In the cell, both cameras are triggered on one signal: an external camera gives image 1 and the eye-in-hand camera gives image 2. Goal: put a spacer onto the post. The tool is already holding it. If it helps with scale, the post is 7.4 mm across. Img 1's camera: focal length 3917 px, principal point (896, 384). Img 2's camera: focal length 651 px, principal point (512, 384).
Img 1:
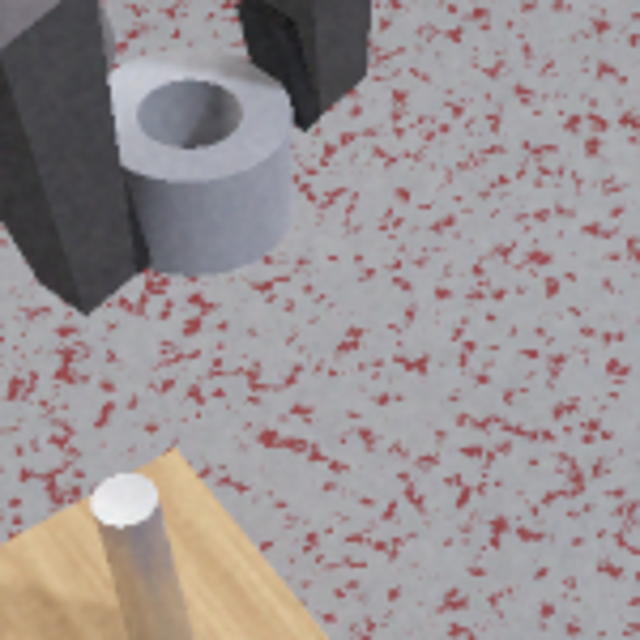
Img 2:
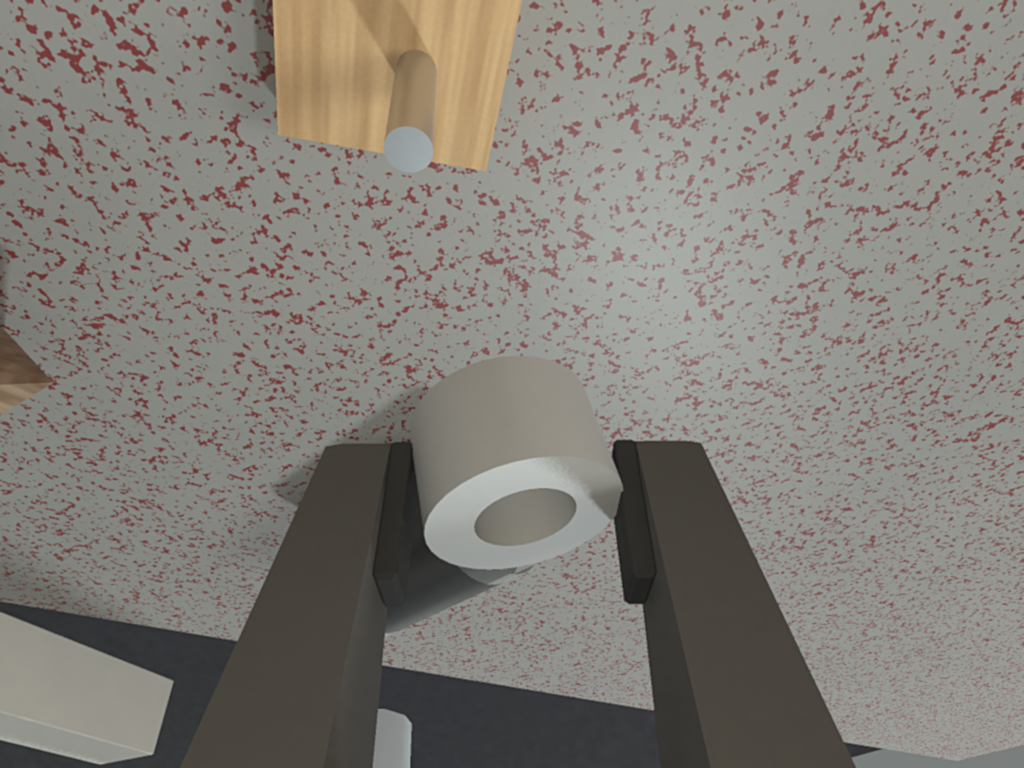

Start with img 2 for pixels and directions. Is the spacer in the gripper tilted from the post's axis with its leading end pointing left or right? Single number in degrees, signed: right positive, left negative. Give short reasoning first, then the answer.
Leading end at (499, 418)
10 mm back along its center line: (518, 491)
If it were straight, that would be at (504, 493)
The difference has a component of 14.8 px right
At about 9.6 px/mm, that's 14.8 / 9.6 = 1.5 mm
Its tail end leans asin(1.5 / 10) = 9° that way, so its leading end points left
Answer: -9

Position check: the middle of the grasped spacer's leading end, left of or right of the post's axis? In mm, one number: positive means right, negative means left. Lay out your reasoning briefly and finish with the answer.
Leading end at (499, 418), post at (408, 150)
Gap along the axis ≈ 45.6 mm
Pushed straight on, it lands at (487, 199)
Its miss has a component of 79.2 px right
Scale that way ≈ 6.46 px/mm
Offset = 79.2 / 6.46 = 12.3 mm
Answer: 12.3

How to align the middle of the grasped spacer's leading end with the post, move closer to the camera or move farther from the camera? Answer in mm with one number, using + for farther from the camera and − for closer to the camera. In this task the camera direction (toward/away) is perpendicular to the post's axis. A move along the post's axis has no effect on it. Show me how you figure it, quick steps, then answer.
Img 2: leading end at (499, 418), post at (408, 150)
Img 1: leading end at (193, 210), post at (124, 499)
Let g be the gap along the axis, d the offset away from img 2's camera, and s the offset to the right in img 2
s ≈ 12.2 mm
In img 2 it looks 27.0 mm out along the axis: 0.47 g + 0.87 d - 0.11 s = 27.0
In img 1 it looks 27.0 mm out along the axis: 0.62 g - 0.7 d + 0.35 s = 27.0
Solving: g = 45.6 mm, d = 7.9 mm
Answer: -7.9

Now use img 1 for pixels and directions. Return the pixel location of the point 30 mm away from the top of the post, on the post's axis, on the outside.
(78, 330)

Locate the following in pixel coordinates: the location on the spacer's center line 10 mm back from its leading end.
(190, 138)

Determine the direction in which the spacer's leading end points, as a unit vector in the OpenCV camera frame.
[-0.10, 0.71, 0.70]

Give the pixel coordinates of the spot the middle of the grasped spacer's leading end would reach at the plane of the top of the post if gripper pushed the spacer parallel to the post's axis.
(253, 476)
